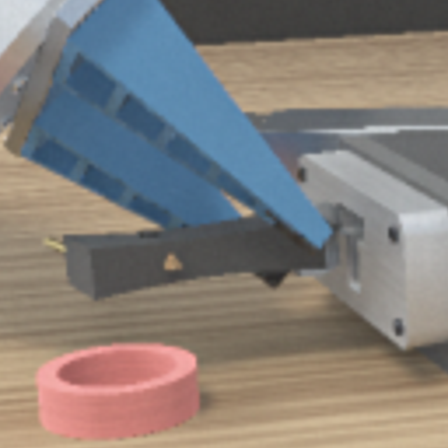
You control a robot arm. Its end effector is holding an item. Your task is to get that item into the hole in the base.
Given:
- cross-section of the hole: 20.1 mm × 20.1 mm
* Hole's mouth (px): (352, 249)
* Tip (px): (334, 233)
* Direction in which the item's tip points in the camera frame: [0.90, -0.13, 0.41]
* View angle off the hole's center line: 73°
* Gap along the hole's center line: 2 mm
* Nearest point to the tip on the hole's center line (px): (343, 251)
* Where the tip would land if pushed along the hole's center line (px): (343, 232)
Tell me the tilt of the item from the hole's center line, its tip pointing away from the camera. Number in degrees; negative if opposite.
0
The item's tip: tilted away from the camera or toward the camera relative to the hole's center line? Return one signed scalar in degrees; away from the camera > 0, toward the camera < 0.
0
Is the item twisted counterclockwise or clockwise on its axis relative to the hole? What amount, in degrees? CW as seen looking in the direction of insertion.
8° counterclockwise
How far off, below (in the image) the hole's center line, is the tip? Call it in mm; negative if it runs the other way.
-5
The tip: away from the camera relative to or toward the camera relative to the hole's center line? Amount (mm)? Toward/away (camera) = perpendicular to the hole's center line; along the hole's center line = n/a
Unclear from this view: probably between 2 mm away and 16 mm away. A closer look or another angle would help.
